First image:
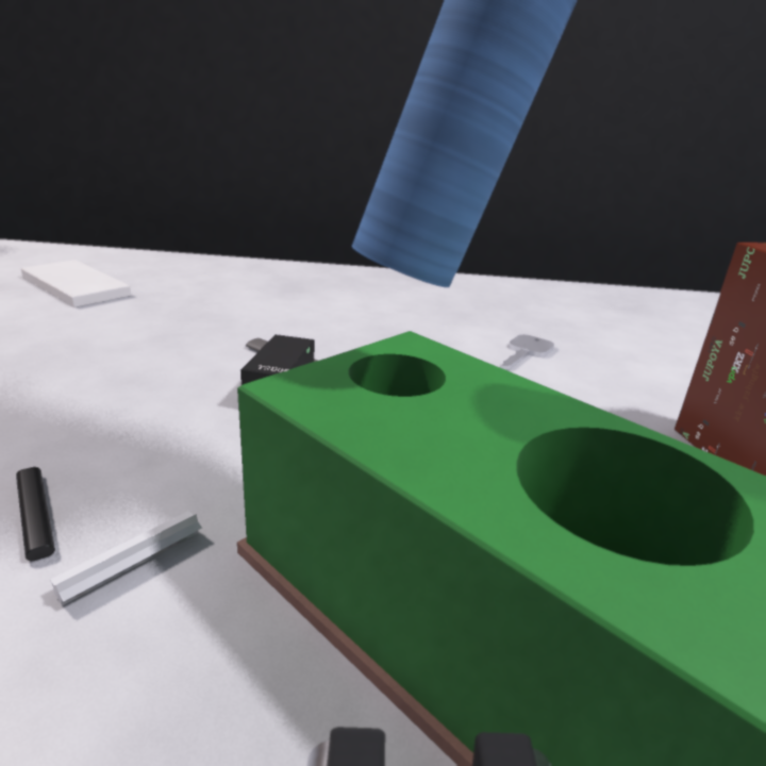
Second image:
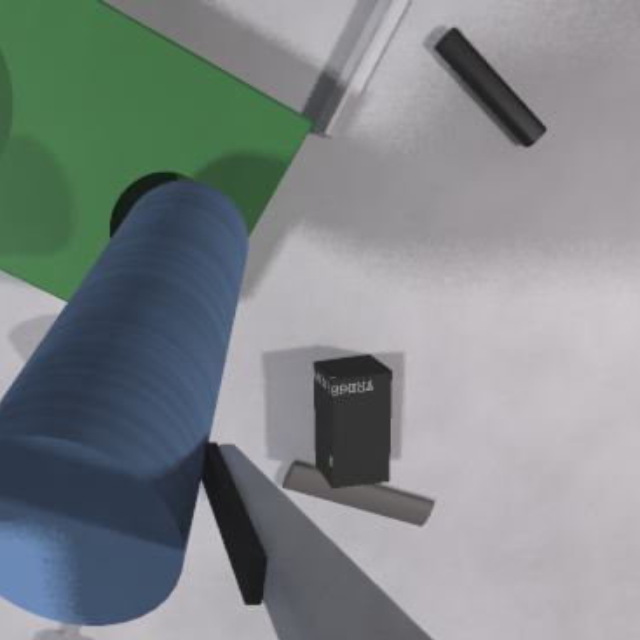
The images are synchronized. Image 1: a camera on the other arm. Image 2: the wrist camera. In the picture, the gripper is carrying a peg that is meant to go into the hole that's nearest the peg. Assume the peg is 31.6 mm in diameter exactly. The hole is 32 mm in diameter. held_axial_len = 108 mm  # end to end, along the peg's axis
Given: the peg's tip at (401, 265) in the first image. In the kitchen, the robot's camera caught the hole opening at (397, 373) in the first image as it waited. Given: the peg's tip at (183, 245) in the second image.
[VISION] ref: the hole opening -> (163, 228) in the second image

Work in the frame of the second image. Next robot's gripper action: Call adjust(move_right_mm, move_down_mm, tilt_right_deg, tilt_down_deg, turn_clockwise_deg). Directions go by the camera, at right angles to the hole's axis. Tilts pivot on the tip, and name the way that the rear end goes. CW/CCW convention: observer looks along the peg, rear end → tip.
adjust(-1.3, 0.0, 15, -12, 0)

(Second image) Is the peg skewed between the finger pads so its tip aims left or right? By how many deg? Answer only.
Right, 15.3°

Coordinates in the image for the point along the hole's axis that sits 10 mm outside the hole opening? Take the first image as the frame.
(399, 345)

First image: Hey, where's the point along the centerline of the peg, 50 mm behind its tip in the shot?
(472, 93)

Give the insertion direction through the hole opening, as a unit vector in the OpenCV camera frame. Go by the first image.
[-0.06, 0.89, 0.46]

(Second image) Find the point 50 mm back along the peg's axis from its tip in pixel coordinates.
(145, 334)

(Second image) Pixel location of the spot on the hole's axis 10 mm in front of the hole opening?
(166, 232)

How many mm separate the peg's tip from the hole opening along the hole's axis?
35.6 mm

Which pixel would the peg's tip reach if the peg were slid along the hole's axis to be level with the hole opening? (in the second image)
(167, 228)

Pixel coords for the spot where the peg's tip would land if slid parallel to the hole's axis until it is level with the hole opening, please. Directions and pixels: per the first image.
(393, 372)
